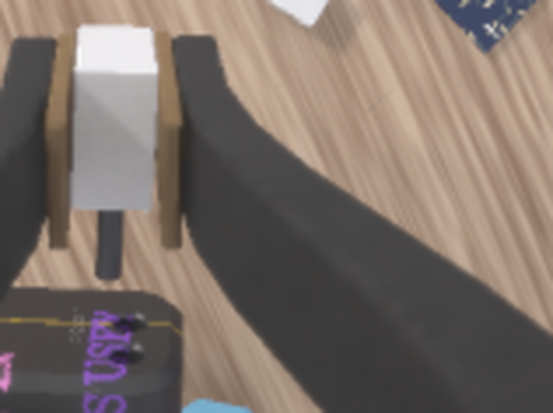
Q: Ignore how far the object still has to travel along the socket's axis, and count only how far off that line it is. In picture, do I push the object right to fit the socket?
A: Yes

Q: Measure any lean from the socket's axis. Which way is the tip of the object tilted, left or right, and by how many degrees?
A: Left, 2 degrees

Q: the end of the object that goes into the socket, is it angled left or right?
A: left
